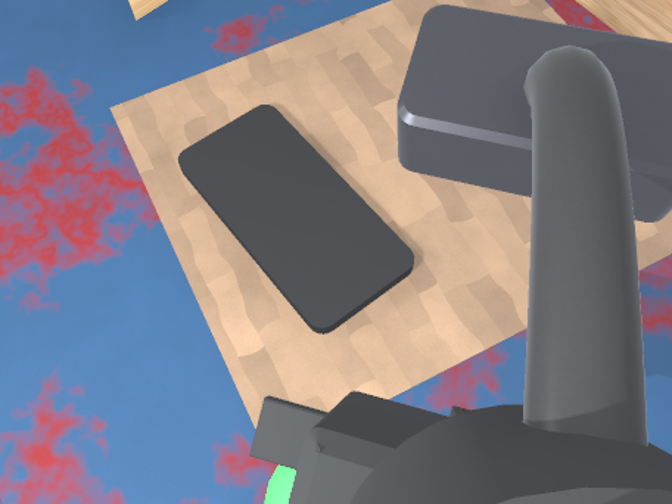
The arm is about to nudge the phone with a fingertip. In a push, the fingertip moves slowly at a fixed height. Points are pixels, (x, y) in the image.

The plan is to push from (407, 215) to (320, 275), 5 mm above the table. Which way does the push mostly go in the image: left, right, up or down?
left

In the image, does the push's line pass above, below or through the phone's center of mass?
Below it

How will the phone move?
It slides, and turns clockwise by about 30° (seen from above).
